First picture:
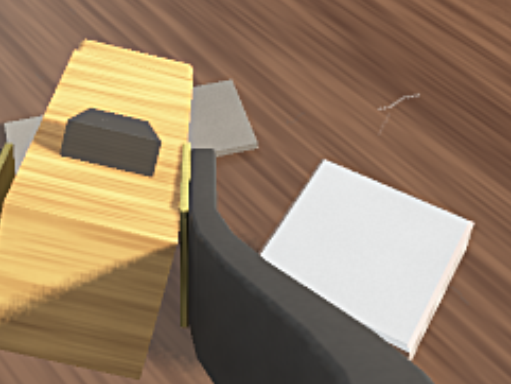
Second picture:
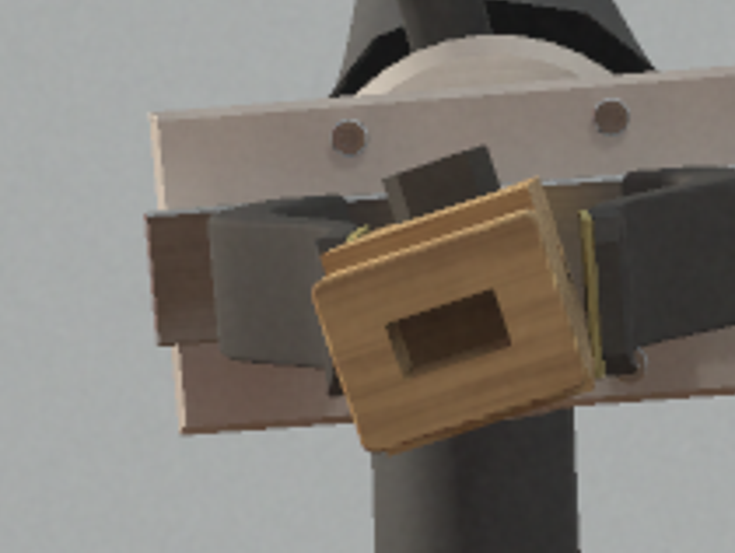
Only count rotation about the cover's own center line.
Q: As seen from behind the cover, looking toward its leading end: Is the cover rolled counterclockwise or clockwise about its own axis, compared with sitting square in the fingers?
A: Clockwise

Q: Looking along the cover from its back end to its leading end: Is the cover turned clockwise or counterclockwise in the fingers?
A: Clockwise

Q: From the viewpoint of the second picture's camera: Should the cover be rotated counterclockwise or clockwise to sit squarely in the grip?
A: Clockwise

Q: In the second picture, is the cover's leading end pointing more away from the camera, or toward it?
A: Toward

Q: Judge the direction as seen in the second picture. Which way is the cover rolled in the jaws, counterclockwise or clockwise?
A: Counterclockwise
